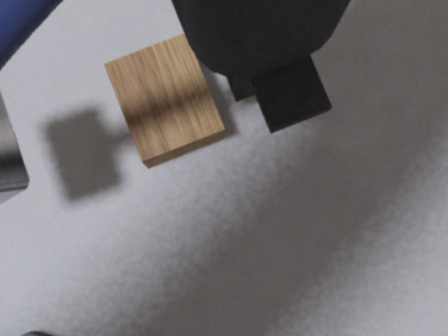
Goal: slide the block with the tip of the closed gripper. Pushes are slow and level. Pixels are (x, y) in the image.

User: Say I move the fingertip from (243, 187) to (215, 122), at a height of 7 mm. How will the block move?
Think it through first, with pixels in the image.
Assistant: In the image, it goes mostly up.
The center of mass is at (166, 103).
The push's line passes right of the center of mass.
Pushing up, right of the center of mass, turns it counterclockwise.
Answer: It slides, and turns counterclockwise by about 15° (seen from above).
